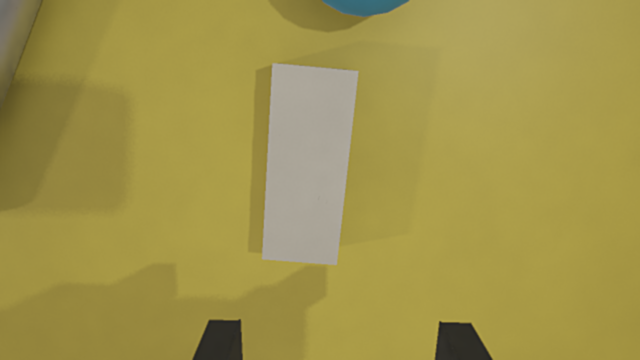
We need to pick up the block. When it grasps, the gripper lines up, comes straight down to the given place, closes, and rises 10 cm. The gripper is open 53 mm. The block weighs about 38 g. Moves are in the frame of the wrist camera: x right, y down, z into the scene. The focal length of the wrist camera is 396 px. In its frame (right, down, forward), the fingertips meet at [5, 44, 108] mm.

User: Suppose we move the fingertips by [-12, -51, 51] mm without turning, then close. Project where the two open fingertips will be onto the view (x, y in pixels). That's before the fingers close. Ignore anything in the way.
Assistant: [237, 162] and [369, 164]

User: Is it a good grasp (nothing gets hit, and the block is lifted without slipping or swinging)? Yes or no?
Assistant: Yes

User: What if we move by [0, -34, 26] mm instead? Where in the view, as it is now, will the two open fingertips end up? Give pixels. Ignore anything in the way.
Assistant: [257, 207] and [414, 209]

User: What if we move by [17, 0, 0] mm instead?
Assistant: [304, 340] and [498, 342]

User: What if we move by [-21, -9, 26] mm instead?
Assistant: [196, 284] and [352, 286]

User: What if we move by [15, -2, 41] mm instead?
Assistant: [302, 291] and [443, 292]

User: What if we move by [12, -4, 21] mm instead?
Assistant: [292, 302] and [454, 304]

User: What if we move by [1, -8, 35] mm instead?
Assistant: [263, 280] and [410, 281]

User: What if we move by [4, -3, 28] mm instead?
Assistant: [270, 299] and [424, 300]
